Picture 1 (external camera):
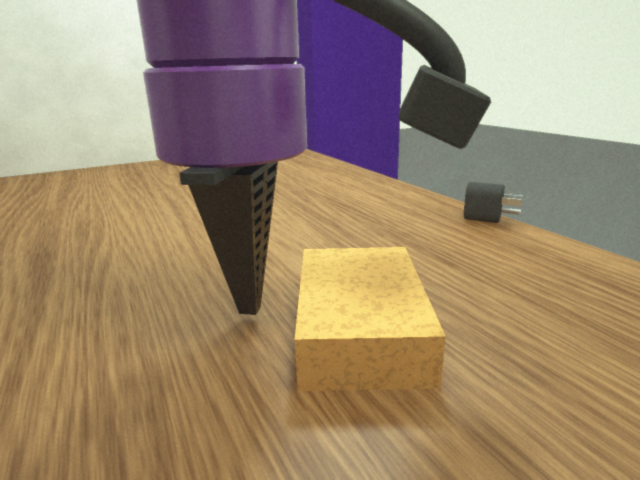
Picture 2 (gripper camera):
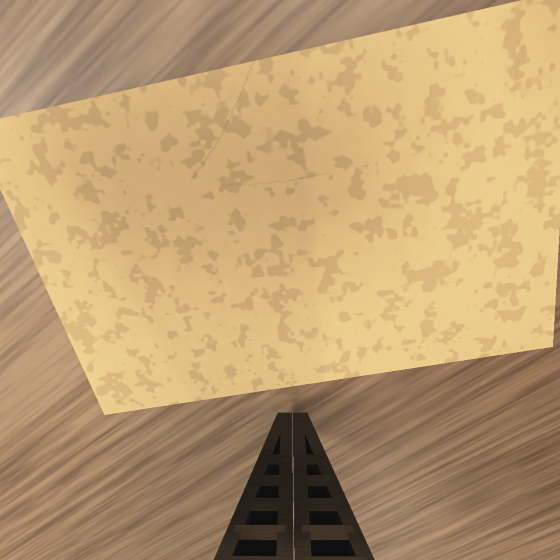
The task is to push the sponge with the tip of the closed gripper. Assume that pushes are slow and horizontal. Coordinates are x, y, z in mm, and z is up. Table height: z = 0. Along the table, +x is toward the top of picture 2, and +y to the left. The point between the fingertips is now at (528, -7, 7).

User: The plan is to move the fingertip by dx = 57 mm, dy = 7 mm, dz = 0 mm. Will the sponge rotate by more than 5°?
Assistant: Yes.
